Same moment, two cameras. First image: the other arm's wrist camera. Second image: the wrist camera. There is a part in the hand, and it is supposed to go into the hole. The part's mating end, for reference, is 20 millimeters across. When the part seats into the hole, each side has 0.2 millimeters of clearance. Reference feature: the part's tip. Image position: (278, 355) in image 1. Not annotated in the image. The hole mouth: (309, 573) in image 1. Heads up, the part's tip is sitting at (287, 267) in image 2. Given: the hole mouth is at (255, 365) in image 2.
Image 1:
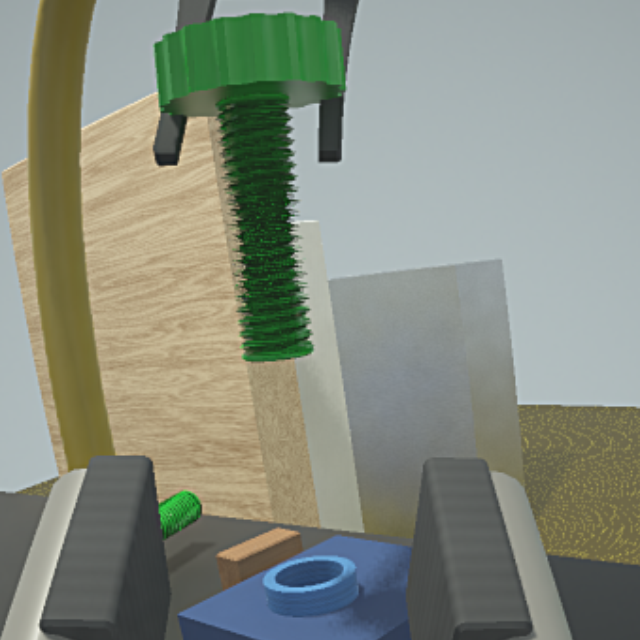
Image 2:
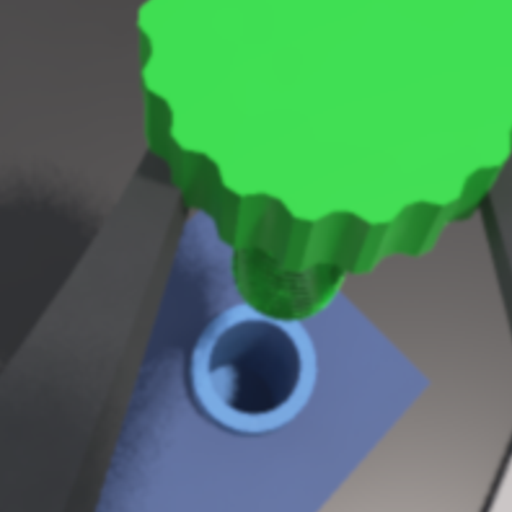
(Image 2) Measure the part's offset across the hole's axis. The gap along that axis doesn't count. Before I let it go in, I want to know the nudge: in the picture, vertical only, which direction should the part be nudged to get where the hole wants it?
Down

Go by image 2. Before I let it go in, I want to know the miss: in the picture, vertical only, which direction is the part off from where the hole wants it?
Up

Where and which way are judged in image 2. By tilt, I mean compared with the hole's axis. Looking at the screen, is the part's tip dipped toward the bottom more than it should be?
Yes

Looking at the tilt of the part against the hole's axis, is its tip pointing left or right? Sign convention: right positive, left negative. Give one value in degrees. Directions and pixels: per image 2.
+3

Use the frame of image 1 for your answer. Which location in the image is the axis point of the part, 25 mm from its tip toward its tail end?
(268, 262)

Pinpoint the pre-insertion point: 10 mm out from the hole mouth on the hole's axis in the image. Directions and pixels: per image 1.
(303, 540)

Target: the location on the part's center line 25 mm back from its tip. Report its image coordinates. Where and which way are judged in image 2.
(299, 216)

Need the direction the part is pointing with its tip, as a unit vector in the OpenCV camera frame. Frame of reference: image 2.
[-0.14, 0.54, 0.83]

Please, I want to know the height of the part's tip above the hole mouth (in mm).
63

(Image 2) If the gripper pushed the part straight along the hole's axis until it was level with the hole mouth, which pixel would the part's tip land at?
(248, 349)

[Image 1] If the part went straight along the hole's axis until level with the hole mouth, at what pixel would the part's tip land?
(314, 576)

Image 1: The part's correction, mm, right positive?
-1 mm

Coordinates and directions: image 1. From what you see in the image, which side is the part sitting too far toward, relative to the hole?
The right
